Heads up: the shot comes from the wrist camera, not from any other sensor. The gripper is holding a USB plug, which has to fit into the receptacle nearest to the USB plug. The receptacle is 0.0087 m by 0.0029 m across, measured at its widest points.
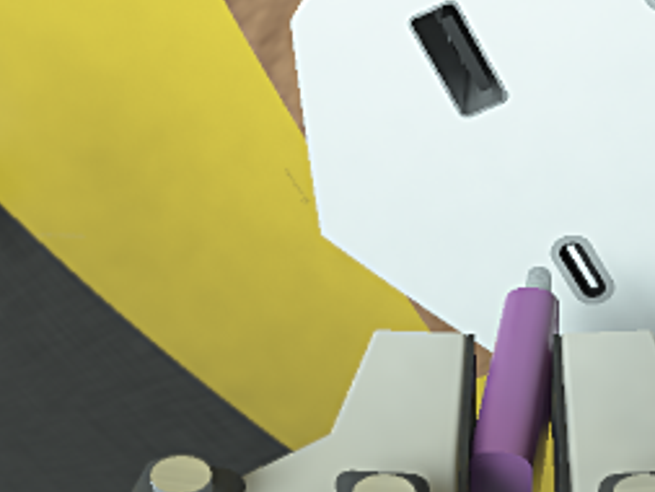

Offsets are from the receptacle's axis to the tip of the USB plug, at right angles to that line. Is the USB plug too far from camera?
No
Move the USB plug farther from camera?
Yes
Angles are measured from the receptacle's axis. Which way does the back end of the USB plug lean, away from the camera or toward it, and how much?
Away from the camera, 3 degrees.
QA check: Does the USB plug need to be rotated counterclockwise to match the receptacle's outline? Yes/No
Yes
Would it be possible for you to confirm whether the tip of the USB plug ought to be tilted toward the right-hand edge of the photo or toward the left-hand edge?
It ought to be tilted toward the left-hand edge.
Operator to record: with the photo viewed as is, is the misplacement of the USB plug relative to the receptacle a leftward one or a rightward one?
Leftward
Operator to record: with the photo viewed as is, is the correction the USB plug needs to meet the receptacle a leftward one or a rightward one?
Rightward
